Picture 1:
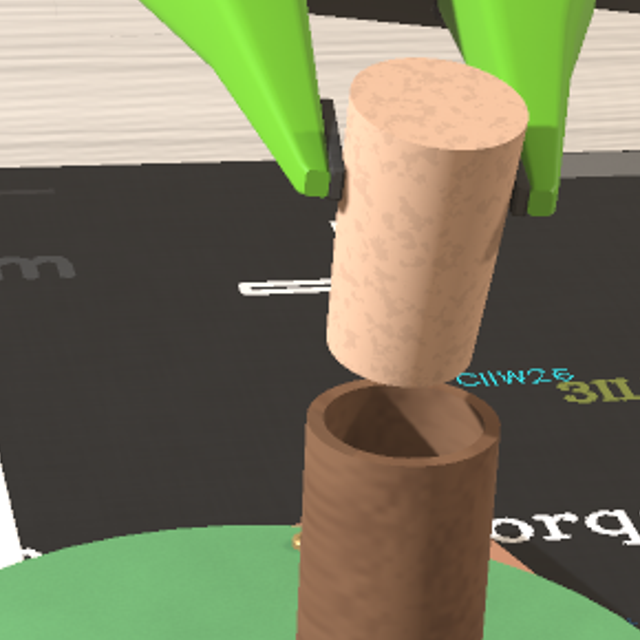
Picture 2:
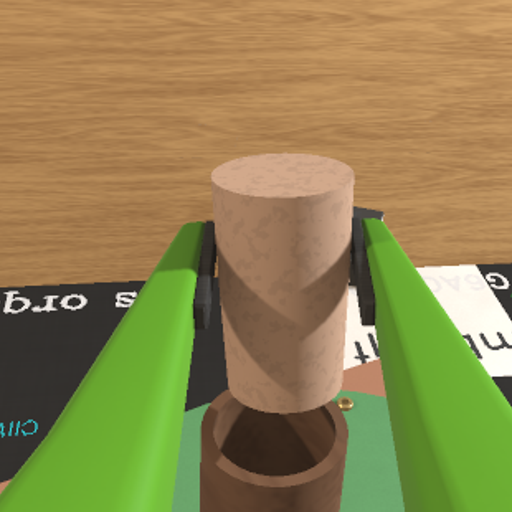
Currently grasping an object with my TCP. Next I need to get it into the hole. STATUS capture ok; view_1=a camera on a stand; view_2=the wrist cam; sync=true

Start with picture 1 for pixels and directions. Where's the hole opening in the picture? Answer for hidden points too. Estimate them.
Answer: (404, 420)

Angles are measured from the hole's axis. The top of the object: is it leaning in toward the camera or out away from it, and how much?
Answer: In toward the camera, 9 degrees

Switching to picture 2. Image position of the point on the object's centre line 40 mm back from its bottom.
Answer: (282, 184)

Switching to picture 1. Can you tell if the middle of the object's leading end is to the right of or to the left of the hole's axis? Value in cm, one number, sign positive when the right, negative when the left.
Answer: -0.14

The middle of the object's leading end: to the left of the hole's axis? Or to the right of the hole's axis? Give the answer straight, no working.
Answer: Left

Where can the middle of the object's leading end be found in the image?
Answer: (399, 344)

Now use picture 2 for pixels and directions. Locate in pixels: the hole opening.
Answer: (274, 428)

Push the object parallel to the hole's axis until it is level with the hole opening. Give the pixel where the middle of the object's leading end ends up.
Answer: (281, 429)

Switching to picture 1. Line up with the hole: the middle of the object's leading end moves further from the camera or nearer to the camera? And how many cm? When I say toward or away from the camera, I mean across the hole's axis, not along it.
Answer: Nearer, 0.02 cm

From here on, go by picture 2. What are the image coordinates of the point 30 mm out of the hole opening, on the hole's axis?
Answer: (282, 306)

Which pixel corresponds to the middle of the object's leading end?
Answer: (285, 380)

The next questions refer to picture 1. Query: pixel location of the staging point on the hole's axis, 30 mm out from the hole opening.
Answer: (415, 240)

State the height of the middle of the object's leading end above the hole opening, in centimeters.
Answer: 1.28 cm

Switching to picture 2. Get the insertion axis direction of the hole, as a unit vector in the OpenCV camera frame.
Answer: [-0.07, 0.89, 0.44]

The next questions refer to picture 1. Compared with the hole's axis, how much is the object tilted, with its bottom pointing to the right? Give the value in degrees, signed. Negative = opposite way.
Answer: -5

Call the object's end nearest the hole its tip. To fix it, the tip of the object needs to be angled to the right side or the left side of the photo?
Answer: It needs to be angled to the right side.

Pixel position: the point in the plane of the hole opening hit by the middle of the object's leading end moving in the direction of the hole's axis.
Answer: (394, 419)

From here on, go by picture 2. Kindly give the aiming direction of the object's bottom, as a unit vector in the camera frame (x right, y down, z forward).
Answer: [0.00, 0.96, 0.29]

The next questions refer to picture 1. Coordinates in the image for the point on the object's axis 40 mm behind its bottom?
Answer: (437, 115)

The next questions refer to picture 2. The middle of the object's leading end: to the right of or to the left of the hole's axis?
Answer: Right

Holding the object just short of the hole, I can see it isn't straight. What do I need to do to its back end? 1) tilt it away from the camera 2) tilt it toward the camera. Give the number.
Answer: 2

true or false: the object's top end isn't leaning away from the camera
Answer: false
